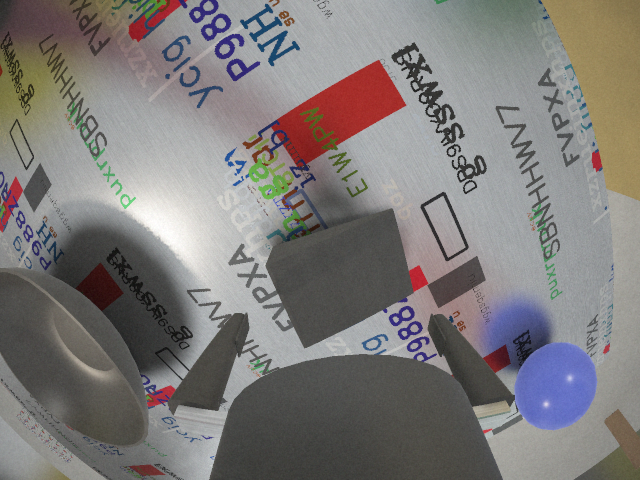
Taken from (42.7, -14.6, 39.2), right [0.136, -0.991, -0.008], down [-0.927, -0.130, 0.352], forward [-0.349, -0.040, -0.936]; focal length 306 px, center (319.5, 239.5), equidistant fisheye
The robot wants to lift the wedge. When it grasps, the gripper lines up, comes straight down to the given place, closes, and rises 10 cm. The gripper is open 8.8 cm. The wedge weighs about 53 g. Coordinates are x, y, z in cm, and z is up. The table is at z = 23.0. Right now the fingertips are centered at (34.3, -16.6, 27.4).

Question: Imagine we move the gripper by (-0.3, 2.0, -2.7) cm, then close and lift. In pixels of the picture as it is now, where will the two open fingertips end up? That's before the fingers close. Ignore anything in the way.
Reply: (223, 292) and (379, 295)

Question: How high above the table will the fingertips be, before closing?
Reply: 1.7 cm

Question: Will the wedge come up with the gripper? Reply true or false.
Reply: false

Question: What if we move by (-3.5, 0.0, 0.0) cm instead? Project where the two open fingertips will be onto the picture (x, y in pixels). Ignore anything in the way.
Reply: (248, 371) and (408, 372)
